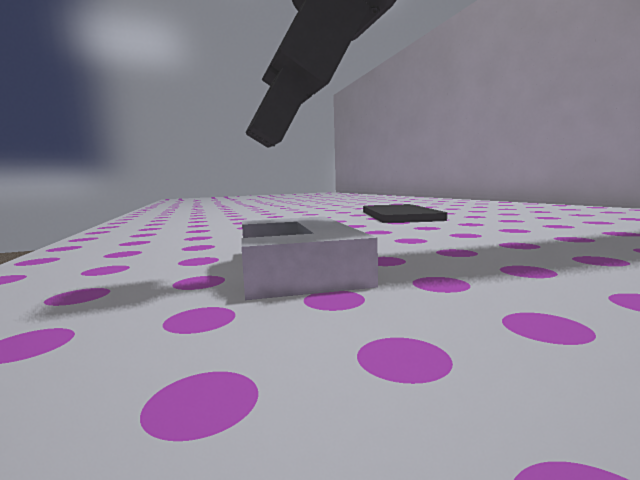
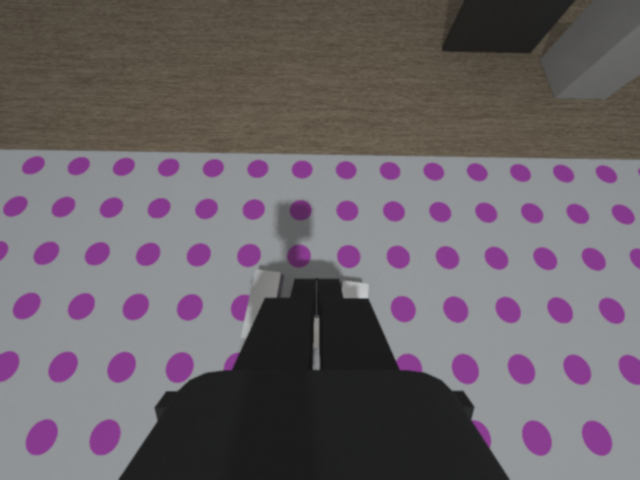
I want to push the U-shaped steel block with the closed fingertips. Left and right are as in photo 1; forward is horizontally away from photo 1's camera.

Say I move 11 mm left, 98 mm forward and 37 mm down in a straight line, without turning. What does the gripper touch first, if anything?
Nothing
